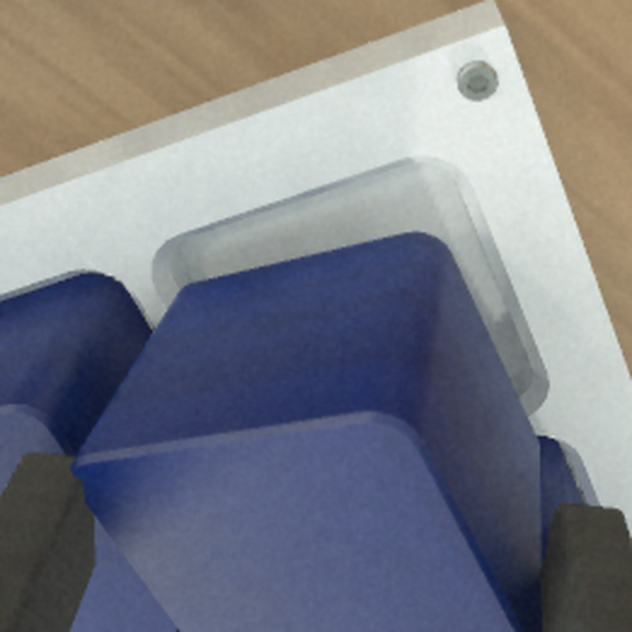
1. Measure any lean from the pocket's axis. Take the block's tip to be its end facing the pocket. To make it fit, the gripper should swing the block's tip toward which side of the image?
Left
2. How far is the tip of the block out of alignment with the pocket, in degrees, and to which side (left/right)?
9 degrees, right
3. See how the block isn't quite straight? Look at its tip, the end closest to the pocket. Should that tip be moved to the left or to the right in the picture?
Left
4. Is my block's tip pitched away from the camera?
No.
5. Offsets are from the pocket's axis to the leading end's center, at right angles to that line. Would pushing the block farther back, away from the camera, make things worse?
Yes
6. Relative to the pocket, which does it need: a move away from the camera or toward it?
toward
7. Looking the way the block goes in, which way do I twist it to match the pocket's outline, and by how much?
Clockwise, 2°
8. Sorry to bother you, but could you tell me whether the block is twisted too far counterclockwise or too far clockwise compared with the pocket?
Counterclockwise
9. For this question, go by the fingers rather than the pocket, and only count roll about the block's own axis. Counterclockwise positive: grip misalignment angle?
+29°
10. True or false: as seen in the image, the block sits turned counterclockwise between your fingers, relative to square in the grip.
True
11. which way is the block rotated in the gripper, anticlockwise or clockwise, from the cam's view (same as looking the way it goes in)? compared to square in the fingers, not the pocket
anticlockwise
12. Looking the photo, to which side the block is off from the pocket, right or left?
Right
